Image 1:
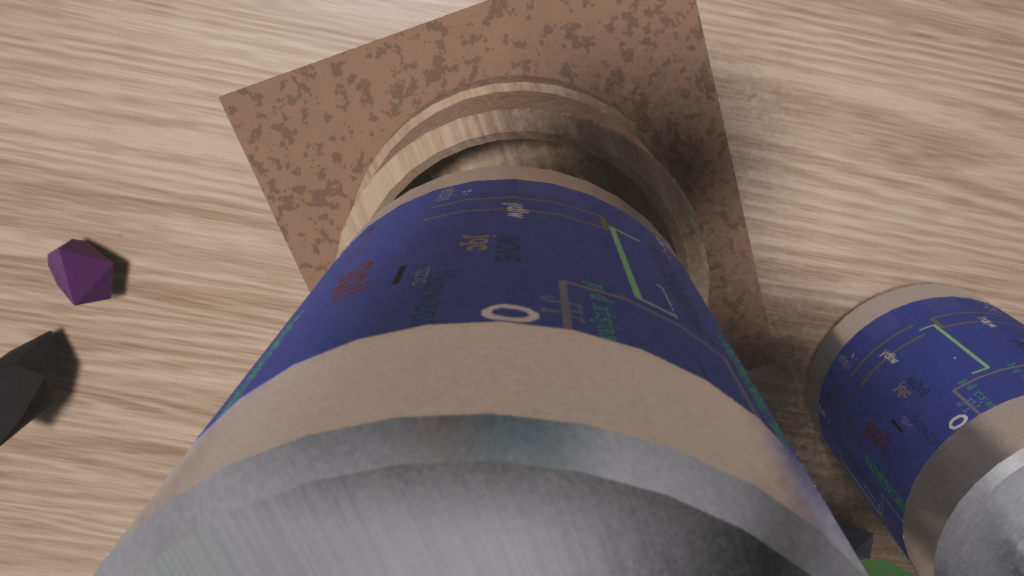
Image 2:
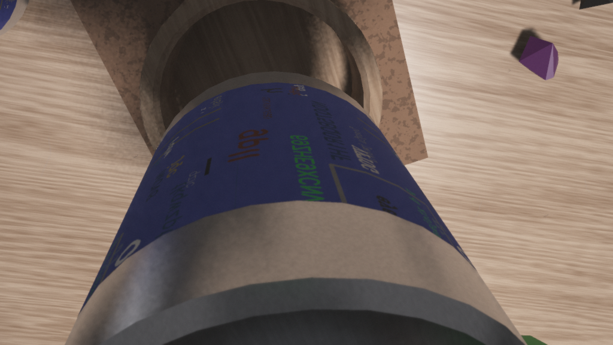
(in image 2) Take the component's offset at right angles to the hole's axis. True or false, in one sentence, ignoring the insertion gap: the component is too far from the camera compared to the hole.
True, it is too far from the camera.

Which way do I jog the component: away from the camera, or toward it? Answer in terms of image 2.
toward

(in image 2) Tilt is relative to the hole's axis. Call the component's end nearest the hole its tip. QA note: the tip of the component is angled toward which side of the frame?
Left

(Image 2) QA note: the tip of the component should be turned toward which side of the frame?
Right

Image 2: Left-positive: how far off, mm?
-4 mm

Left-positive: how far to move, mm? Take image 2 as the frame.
4 mm

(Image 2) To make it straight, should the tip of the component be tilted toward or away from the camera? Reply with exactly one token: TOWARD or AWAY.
AWAY

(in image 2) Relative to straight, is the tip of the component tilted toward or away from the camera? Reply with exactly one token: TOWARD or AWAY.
TOWARD
